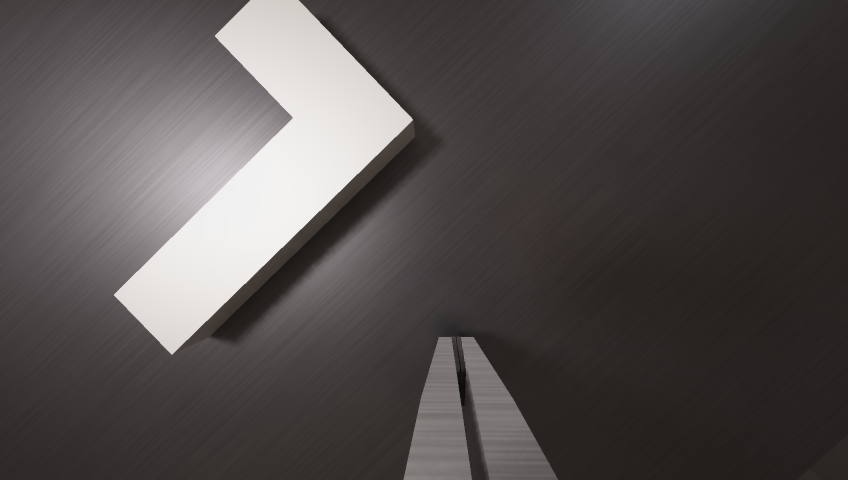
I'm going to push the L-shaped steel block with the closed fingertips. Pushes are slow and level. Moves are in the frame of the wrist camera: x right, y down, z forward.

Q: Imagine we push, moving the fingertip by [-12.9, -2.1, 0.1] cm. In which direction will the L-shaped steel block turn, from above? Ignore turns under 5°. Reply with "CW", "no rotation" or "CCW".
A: CW
